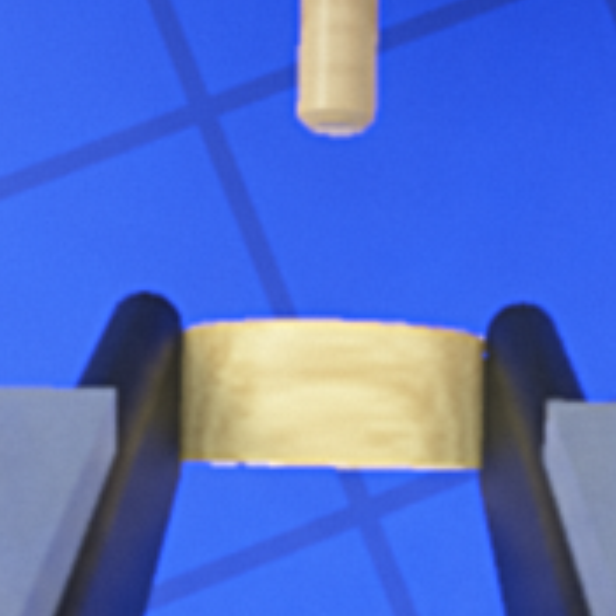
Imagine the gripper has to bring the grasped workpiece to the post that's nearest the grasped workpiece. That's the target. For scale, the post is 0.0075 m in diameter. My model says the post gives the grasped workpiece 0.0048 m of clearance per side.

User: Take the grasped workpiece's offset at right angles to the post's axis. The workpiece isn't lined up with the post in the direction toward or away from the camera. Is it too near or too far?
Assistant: Too near
